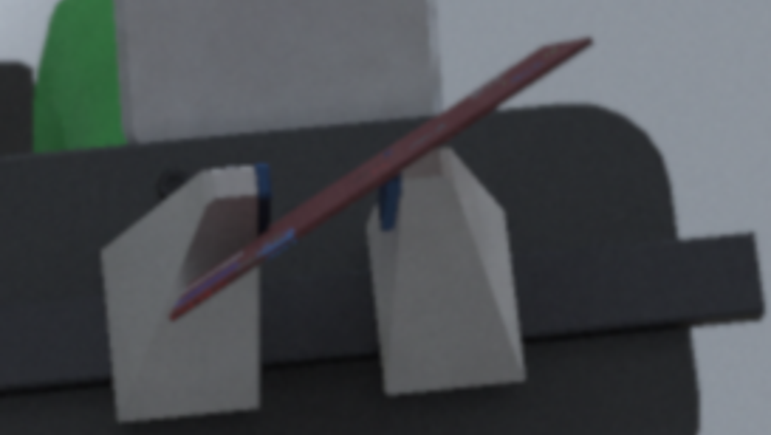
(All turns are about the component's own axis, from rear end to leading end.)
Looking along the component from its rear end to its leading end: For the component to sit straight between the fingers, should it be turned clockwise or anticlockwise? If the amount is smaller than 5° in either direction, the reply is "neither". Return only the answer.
anticlockwise
